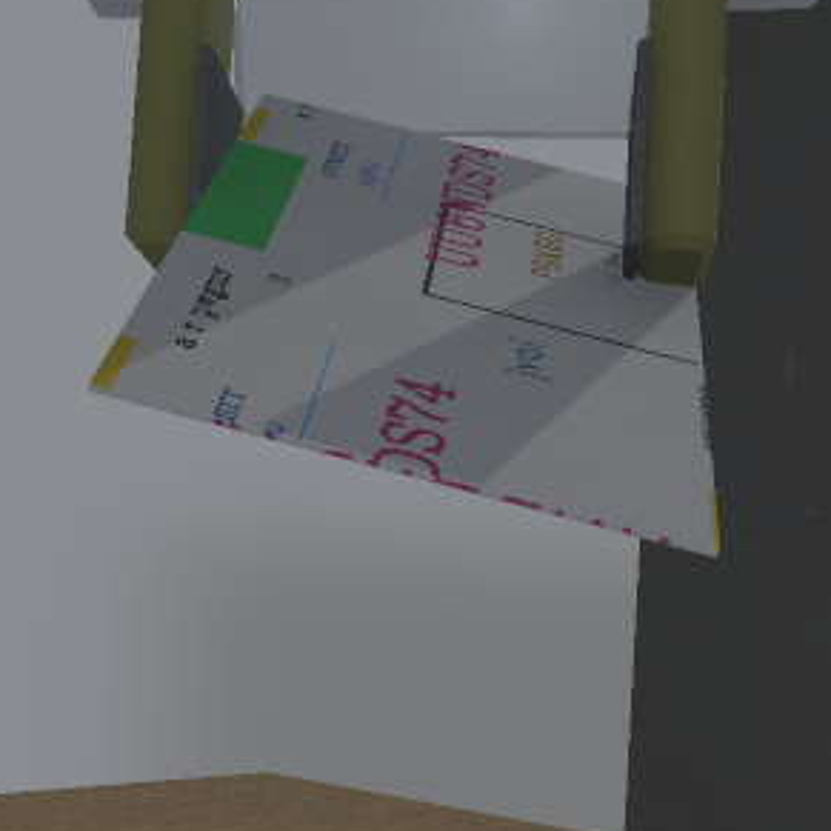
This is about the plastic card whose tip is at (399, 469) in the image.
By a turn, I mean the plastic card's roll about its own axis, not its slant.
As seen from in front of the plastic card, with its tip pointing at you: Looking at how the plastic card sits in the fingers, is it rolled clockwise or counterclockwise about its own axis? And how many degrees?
clockwise, 14 deg
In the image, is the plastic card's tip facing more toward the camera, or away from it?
toward
